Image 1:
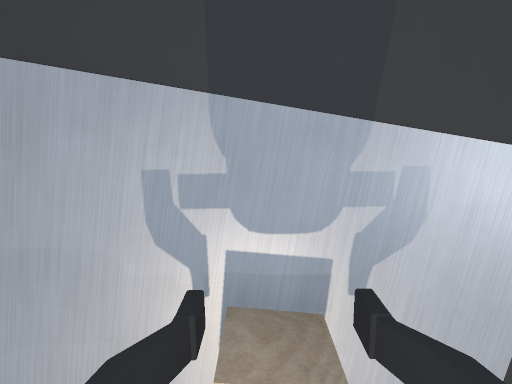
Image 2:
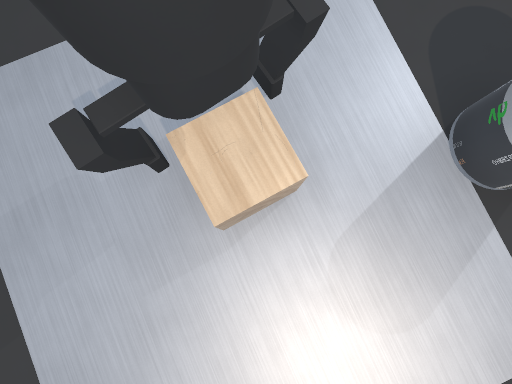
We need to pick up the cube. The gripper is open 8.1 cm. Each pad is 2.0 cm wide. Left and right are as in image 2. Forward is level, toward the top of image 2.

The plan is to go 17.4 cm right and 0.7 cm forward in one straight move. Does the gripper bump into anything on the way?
Yes.
